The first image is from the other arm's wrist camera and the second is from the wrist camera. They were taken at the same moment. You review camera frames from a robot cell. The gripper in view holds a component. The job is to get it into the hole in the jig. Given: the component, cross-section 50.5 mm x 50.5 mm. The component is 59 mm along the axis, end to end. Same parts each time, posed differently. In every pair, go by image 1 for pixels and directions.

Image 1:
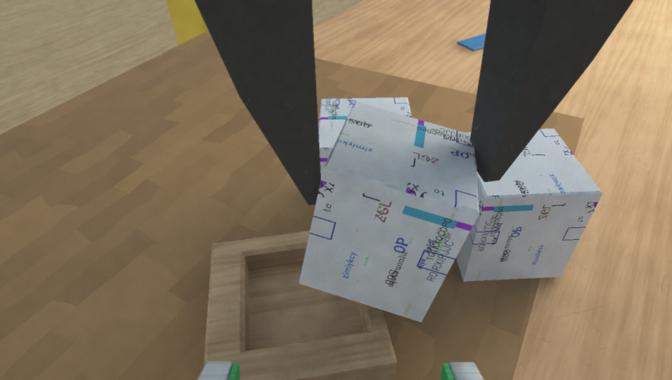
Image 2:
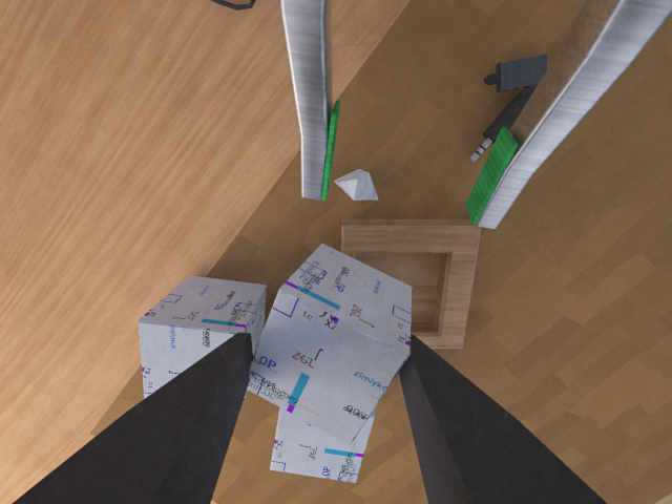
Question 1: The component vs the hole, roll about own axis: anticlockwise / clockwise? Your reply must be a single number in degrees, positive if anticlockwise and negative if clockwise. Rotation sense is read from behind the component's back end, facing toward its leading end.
-23
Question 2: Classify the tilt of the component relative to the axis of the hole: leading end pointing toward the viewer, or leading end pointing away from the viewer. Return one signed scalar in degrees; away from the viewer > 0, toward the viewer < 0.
-2
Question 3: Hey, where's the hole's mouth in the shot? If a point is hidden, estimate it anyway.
(300, 288)

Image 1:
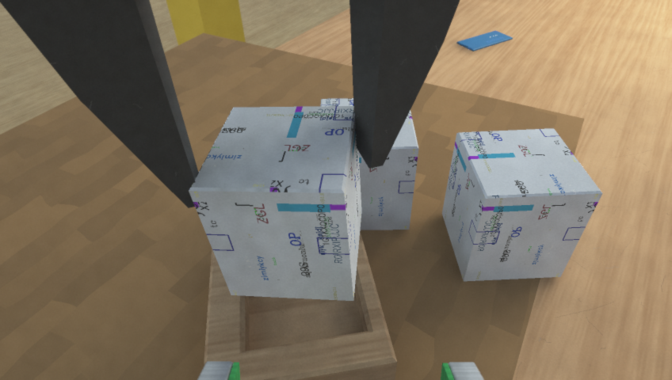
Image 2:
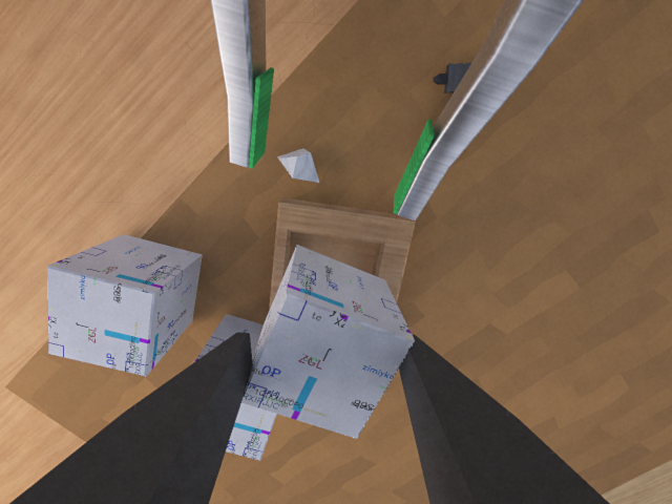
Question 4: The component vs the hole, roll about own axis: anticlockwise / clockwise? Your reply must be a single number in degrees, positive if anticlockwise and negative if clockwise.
-15
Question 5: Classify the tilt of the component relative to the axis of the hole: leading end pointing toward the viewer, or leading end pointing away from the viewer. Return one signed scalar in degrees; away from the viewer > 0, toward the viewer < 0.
0
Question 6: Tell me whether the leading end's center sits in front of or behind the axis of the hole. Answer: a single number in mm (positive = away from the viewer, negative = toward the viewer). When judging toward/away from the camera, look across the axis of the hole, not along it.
5
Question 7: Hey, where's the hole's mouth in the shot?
(300, 288)

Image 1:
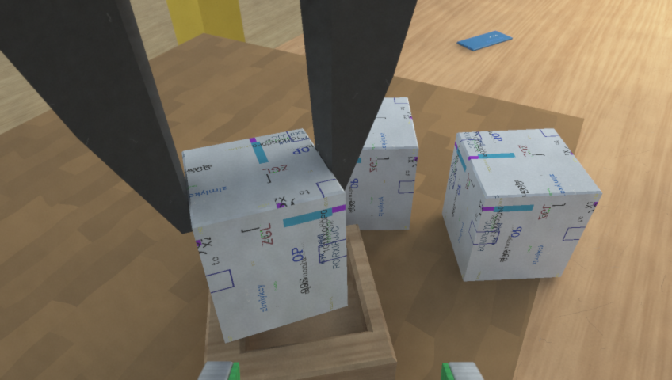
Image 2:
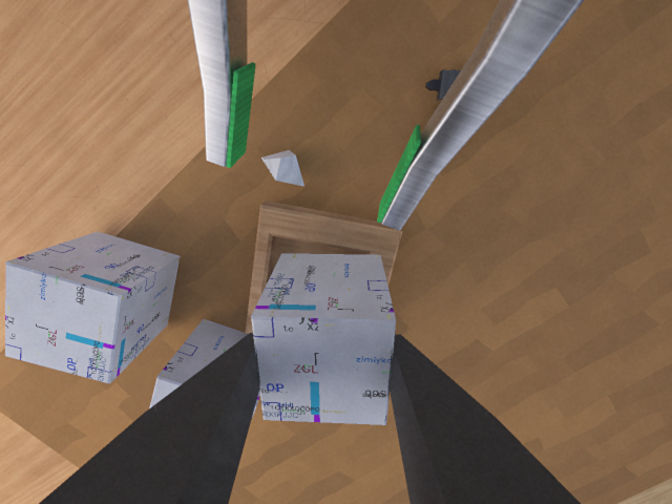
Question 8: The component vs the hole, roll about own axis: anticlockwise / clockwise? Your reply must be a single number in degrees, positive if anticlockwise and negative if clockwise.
11
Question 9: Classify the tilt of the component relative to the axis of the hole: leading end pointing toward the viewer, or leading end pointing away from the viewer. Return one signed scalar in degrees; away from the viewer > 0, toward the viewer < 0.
-6
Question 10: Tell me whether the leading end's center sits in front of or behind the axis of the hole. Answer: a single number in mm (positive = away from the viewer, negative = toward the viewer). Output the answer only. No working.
-2
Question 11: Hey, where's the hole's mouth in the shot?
(300, 288)
